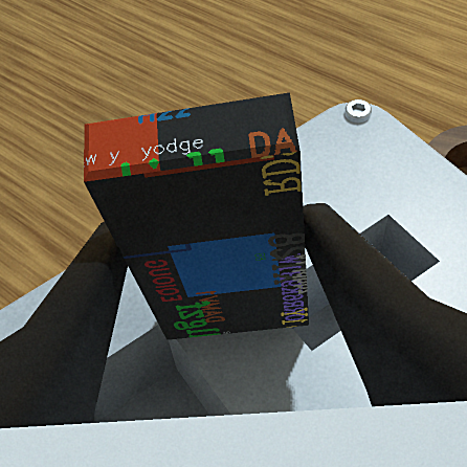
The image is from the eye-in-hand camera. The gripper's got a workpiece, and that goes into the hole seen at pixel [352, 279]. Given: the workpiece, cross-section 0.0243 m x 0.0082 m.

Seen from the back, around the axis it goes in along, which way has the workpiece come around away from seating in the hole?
Clockwise

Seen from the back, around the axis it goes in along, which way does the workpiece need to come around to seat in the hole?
Counterclockwise

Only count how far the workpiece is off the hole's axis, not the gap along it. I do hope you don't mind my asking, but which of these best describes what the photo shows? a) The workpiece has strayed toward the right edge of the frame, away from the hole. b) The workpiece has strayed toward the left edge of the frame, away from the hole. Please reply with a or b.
b

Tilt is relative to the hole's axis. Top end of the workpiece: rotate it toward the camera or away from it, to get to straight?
Away

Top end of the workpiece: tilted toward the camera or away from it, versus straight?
Toward

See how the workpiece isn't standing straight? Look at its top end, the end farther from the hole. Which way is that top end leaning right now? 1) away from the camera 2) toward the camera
2

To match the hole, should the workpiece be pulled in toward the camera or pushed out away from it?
Pushed out

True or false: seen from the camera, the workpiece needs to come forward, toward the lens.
False

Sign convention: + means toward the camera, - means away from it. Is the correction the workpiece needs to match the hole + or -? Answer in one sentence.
The correction is -.

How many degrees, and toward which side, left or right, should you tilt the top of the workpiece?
3 degrees, right

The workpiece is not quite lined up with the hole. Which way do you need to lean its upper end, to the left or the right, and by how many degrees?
To the right, 3°

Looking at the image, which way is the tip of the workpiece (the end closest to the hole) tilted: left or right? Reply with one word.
right
